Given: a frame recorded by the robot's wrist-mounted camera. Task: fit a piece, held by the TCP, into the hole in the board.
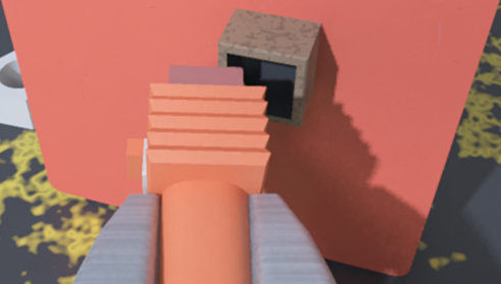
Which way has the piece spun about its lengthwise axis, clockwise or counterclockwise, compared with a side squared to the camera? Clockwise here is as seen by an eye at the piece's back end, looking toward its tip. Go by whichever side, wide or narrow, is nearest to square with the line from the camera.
clockwise
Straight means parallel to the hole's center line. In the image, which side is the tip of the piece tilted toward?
Left
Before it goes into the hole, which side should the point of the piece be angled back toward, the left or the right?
It should be angled back toward the right.
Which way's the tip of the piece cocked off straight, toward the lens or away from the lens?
Toward
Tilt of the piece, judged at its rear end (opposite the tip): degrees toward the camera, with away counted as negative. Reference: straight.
-2°
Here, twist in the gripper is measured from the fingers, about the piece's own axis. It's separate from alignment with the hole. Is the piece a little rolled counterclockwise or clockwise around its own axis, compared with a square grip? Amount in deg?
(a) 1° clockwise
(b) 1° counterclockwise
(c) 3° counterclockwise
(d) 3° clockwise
d
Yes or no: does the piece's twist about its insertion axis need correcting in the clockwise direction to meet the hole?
No
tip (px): (204, 89)
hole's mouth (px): (259, 87)
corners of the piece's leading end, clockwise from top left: (171, 65), (240, 67), (234, 112), (170, 110)
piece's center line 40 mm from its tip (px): (204, 266)
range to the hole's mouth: 14.6 cm
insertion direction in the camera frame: [0.32, -0.69, 0.66]
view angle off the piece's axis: 48°
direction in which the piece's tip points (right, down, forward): [0.00, -0.81, 0.59]
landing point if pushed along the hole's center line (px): (214, 70)
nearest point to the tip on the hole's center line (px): (251, 107)
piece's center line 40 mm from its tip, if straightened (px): (127, 238)
